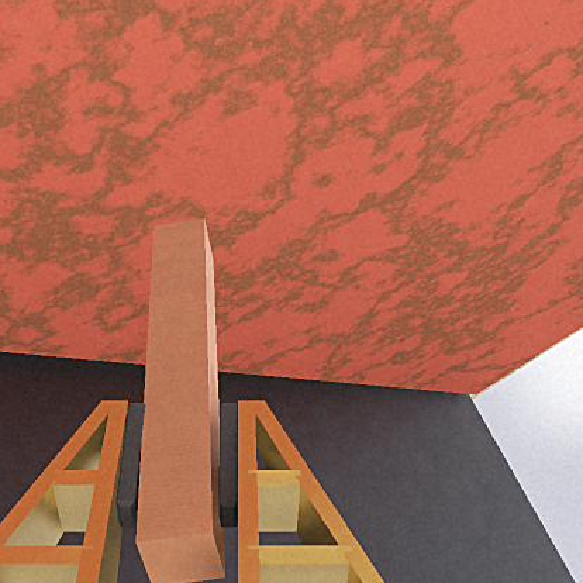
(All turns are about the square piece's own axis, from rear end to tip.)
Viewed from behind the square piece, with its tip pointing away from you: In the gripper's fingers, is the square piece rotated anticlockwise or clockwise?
anticlockwise
